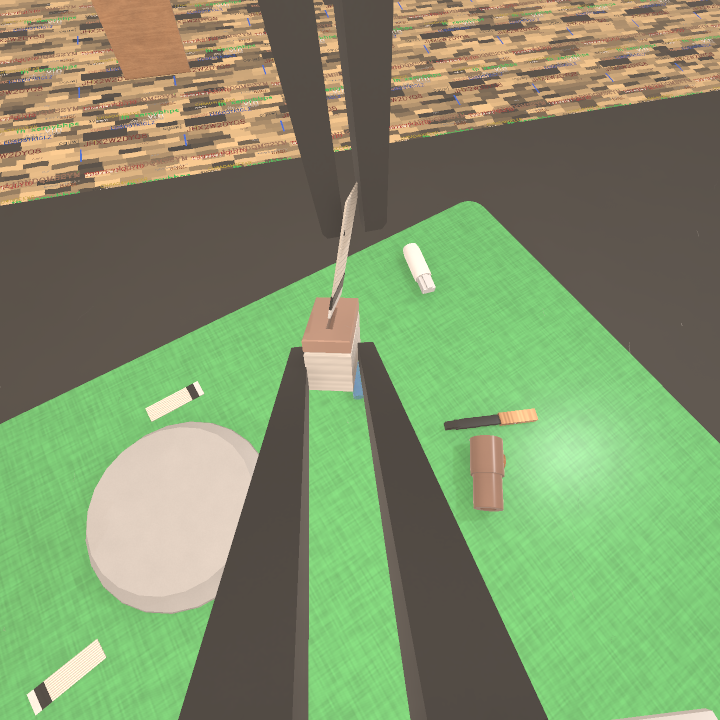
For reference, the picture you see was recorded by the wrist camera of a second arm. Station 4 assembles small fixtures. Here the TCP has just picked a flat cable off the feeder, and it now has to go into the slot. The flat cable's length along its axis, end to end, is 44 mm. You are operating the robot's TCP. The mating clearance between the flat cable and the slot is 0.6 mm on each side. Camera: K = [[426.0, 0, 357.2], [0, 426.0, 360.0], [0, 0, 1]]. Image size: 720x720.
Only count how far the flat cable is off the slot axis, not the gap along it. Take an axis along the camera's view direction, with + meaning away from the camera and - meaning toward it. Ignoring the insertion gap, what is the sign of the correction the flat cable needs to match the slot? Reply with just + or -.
+
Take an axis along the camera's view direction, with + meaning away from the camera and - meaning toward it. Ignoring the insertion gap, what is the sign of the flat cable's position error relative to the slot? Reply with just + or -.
-
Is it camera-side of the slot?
Yes.
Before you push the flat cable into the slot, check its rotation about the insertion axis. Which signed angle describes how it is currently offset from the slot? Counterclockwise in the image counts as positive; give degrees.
-9°
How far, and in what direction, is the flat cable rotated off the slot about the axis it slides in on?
9 degrees clockwise
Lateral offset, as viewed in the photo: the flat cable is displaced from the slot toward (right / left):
Right
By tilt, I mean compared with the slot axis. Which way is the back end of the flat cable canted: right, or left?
It's canted right.
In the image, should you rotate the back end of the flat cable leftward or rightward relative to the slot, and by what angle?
Leftward, 10°
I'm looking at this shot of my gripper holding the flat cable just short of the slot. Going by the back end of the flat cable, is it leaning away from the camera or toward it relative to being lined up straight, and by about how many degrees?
Toward the camera, 15°
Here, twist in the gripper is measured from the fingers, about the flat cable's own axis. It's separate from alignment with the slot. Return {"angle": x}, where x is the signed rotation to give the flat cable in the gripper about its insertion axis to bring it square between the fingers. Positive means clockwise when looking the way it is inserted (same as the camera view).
{"angle": -27}
